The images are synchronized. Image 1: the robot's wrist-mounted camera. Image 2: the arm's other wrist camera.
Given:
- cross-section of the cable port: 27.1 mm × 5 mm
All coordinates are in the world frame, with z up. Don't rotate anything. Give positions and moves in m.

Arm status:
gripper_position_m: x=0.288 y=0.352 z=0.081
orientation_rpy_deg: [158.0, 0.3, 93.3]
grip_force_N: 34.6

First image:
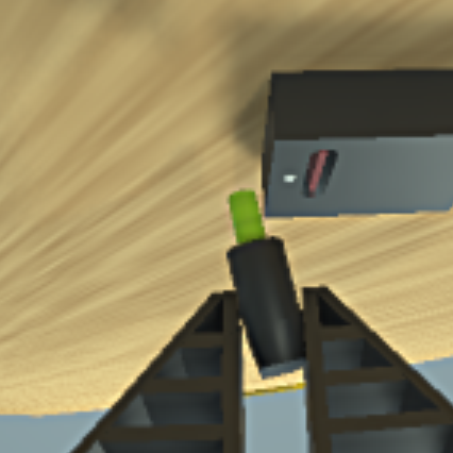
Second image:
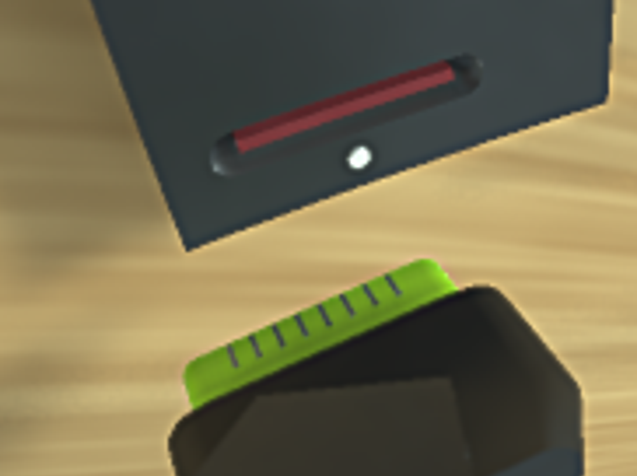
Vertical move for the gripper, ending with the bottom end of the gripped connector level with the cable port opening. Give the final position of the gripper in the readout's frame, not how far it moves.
x=0.288 y=0.352 z=0.071
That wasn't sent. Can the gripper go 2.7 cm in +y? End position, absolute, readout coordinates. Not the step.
x=0.288 y=0.379 z=0.081
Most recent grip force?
34.6 N
